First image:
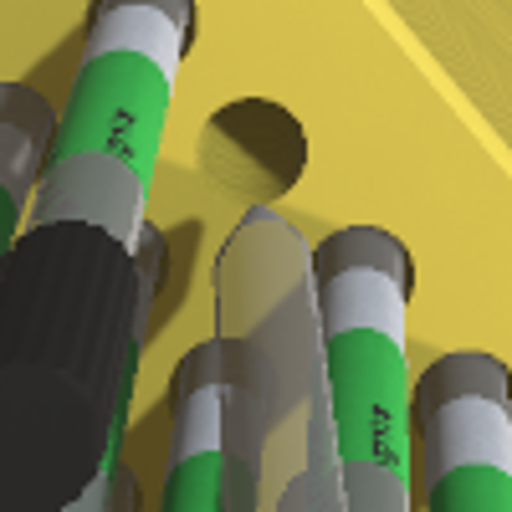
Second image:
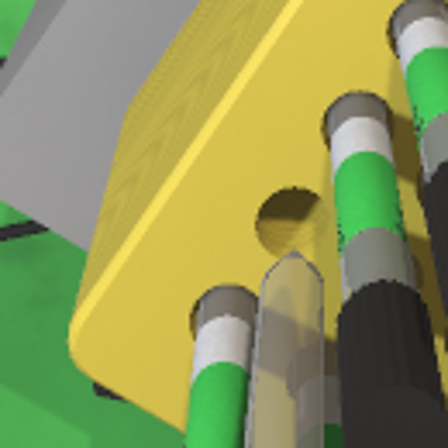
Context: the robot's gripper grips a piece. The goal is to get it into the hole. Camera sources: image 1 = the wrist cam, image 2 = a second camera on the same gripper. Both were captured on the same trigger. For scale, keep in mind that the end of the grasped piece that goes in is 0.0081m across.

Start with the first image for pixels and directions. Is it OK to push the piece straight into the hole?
Not yet. Swing the piece's back end 7.0° left, pivoting on its tip. Move the piece 1 mm left. Then slide it straight in.
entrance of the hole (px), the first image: (251, 152)
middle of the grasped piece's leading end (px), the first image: (257, 214)
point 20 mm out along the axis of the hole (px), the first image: (233, 297)
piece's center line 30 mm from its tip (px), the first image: (282, 476)
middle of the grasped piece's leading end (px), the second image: (294, 257)
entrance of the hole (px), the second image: (292, 223)
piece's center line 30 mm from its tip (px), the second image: (285, 425)
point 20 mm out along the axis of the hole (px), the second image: (294, 332)
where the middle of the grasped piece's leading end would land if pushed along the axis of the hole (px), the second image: (293, 214)
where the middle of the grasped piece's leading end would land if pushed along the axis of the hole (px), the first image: (263, 156)

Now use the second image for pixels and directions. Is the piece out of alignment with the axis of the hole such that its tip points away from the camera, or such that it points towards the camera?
away

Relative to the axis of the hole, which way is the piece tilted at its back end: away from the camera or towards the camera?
towards
